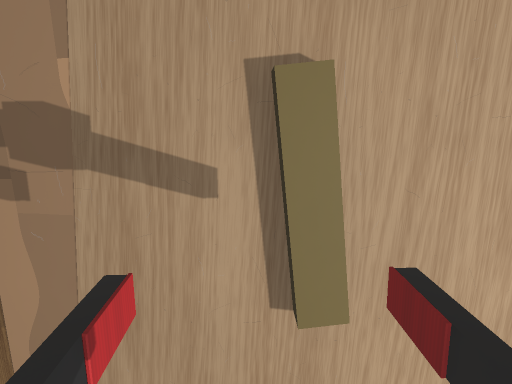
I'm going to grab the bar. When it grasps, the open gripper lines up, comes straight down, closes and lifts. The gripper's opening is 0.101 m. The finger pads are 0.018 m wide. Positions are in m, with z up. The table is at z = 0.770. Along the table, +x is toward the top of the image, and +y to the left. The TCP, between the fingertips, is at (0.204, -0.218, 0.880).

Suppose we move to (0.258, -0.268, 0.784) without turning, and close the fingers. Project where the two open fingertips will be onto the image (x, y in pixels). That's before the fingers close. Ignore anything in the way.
(255, 141) and (411, 139)

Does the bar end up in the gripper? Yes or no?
Yes

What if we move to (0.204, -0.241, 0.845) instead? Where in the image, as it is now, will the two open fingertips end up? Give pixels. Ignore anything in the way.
(204, 259) and (405, 254)
